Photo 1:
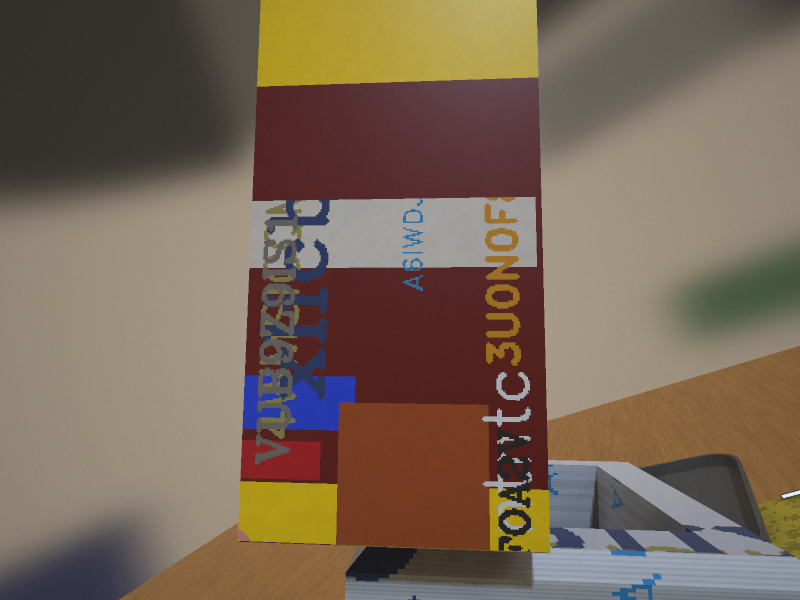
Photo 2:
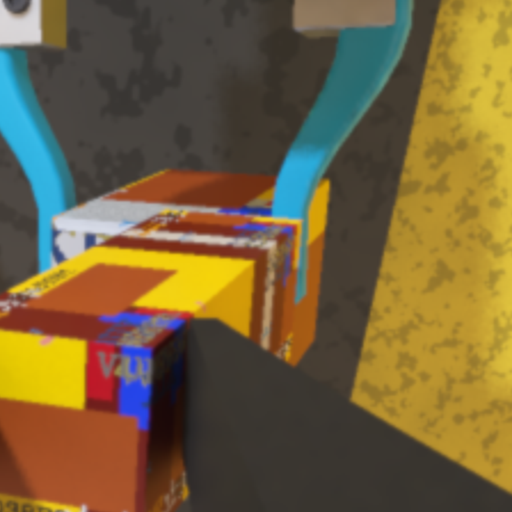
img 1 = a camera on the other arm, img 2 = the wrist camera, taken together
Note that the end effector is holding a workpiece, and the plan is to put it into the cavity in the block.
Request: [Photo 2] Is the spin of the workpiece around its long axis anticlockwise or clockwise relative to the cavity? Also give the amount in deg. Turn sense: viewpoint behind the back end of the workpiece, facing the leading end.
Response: 0.0°

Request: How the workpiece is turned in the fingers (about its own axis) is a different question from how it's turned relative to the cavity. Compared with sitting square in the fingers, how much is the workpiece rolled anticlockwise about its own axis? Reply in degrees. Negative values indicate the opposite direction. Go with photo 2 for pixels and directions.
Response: -0.8

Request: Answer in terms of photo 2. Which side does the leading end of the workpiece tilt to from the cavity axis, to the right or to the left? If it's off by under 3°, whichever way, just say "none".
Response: none

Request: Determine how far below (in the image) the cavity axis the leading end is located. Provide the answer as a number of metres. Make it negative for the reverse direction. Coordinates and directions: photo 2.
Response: -0.0119

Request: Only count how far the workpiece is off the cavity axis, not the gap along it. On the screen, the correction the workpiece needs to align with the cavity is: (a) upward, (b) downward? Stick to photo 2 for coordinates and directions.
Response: (b) downward
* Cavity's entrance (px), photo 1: [521, 488]
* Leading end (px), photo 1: [401, 500]
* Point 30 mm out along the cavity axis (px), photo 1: [517, 251]
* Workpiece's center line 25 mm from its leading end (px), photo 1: [402, 259]
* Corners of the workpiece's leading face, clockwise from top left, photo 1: [237, 542], [314, 468], [504, 473], [550, 553]
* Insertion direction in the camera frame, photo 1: [-0.01, 0.99, -0.11]
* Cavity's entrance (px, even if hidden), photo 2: [151, 337]
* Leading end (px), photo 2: [227, 282]
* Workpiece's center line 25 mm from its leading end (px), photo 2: [191, 314]
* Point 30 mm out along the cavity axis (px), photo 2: [97, 381]
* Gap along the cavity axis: 0.0017 m
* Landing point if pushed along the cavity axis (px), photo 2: [230, 280]
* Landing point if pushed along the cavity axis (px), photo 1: [401, 517]

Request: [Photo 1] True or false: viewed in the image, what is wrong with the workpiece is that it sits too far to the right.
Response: False

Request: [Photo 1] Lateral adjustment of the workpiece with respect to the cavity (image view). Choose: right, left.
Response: Right
